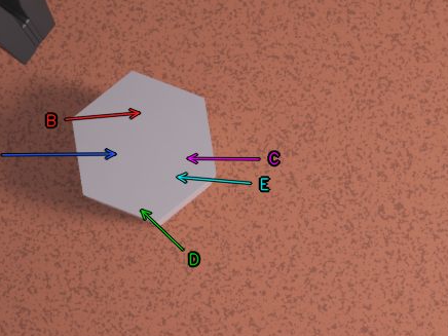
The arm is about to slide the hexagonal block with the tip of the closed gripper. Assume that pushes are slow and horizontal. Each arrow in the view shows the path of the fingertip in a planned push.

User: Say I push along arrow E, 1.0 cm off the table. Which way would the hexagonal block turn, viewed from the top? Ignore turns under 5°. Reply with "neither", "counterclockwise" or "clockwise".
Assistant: clockwise
